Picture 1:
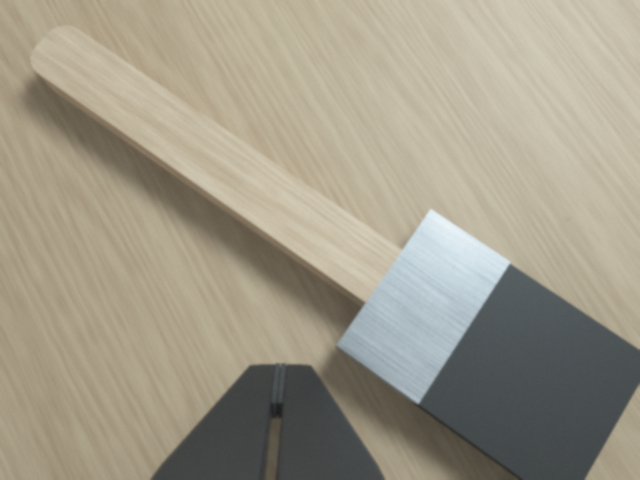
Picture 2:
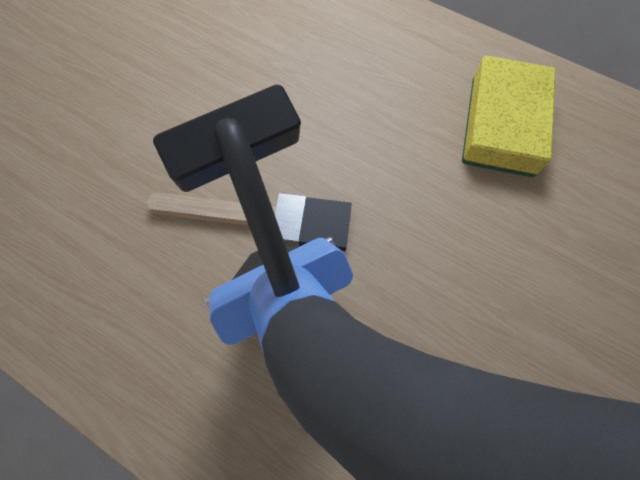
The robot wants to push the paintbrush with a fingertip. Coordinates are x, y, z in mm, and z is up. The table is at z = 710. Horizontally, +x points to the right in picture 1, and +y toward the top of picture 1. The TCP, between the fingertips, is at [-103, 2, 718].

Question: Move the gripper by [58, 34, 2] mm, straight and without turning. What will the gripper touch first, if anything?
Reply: The paintbrush
